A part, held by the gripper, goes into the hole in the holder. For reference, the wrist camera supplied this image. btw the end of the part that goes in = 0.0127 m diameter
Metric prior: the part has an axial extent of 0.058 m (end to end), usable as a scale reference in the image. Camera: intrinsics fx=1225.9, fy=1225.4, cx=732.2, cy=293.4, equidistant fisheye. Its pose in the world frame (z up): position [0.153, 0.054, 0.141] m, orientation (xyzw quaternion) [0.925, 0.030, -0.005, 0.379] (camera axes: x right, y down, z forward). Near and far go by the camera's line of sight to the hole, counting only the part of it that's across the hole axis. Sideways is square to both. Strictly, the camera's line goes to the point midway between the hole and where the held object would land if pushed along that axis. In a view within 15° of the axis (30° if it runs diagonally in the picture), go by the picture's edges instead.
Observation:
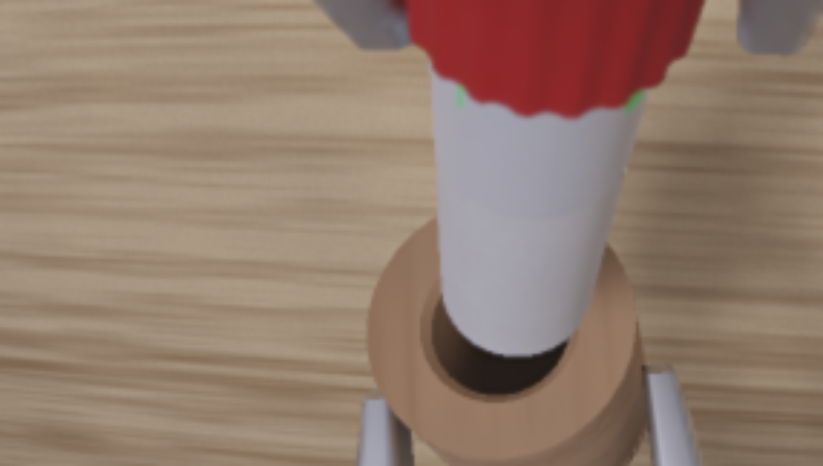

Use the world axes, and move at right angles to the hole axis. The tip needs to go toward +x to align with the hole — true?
no
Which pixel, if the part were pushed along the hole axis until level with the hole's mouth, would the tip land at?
(536, 331)
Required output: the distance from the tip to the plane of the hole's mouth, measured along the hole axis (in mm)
12.4 mm
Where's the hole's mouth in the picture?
(498, 323)
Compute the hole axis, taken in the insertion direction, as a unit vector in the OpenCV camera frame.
[-0.01, 0.33, 0.95]
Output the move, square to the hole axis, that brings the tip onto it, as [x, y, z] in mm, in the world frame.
[-3.7, 0.2, -0.5]
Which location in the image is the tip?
(516, 287)
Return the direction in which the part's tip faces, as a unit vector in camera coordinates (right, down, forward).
[-0.20, 0.35, 0.92]
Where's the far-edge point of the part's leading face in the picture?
(489, 231)
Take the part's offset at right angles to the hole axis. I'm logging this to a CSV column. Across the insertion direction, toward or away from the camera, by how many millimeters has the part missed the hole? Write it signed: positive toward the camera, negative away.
2.4
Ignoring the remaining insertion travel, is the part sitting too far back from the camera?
No.
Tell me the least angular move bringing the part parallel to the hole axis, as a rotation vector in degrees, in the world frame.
[2, -5, 9]
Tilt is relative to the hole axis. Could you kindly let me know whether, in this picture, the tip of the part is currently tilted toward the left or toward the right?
The tip is tilted toward the left.
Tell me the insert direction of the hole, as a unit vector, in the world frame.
[0.02, -0.90, -0.45]
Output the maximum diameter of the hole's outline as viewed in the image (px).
142 px
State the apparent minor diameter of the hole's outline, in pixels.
133 px
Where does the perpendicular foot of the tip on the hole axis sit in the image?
(474, 279)
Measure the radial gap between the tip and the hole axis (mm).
3.8 mm
